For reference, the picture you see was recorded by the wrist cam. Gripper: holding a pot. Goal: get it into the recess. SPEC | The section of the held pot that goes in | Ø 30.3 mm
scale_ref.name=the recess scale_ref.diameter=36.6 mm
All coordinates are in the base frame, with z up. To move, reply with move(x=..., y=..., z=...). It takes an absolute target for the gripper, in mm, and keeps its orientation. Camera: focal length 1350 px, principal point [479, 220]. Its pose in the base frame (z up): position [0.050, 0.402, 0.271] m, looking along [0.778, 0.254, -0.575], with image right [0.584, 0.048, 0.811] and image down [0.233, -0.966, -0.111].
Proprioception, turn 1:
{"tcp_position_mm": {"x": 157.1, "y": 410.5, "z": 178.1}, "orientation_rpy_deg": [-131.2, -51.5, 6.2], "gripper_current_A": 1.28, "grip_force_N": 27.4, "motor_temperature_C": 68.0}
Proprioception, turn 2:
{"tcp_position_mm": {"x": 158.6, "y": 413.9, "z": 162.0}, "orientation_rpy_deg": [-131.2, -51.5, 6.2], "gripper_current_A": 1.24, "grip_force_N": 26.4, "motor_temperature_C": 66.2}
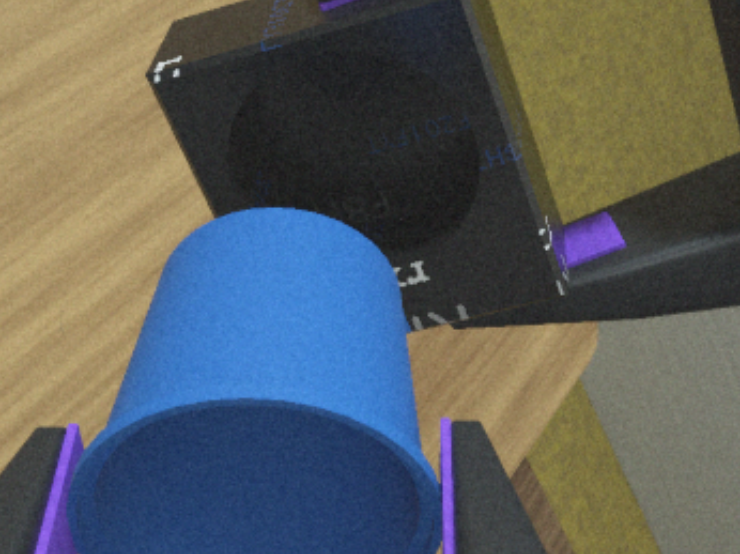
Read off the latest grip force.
26.4 N
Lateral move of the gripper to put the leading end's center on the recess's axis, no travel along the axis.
move(x=160.9, y=415.7, z=168.1)
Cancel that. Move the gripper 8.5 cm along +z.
move(x=158.6, y=413.9, z=247.0)
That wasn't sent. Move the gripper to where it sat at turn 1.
move(x=157.1, y=410.5, z=178.1)
